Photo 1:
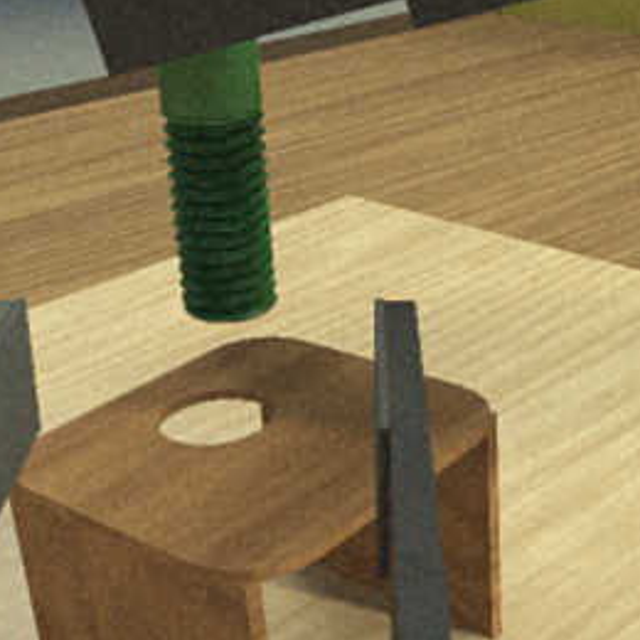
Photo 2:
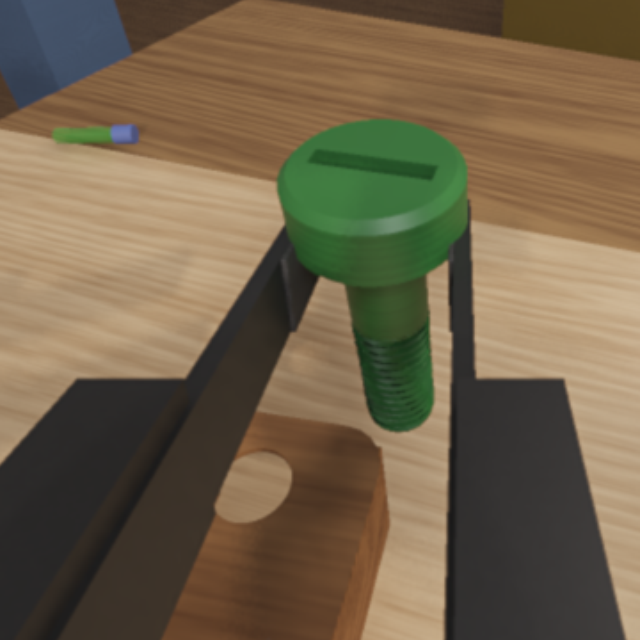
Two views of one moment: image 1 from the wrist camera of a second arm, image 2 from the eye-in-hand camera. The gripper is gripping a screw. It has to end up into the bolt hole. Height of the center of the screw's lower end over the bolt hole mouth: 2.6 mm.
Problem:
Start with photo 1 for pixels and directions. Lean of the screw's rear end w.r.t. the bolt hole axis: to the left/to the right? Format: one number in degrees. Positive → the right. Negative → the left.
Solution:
1

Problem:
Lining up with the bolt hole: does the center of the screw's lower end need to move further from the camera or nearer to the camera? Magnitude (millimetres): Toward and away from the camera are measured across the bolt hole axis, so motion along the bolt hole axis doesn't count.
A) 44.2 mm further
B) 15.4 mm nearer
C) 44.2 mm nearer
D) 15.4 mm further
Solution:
C

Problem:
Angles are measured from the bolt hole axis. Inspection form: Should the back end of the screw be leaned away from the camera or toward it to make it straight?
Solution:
The back end should be leaned 3° away from the camera.

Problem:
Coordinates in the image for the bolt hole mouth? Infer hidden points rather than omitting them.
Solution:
[216, 415]

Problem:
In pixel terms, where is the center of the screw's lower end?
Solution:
[230, 304]

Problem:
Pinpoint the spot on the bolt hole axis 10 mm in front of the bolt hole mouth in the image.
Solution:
[209, 364]

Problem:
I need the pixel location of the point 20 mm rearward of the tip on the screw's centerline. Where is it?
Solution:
[221, 213]

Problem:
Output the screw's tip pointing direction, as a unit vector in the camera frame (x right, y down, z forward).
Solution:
[0.04, 0.89, 0.46]

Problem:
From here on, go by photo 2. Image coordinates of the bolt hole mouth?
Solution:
[251, 483]

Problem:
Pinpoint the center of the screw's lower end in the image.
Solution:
[401, 403]

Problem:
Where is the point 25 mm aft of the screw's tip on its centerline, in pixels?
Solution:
[394, 351]

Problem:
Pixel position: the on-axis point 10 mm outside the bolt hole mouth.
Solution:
[243, 463]

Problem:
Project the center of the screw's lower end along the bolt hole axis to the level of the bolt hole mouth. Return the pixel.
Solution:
[401, 408]

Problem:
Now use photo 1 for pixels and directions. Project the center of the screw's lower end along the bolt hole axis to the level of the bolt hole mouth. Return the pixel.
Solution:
[231, 316]

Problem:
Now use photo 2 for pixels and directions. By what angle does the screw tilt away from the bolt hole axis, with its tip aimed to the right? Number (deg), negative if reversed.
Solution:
2

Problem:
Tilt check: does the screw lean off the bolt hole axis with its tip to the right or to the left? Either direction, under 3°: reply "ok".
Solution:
ok
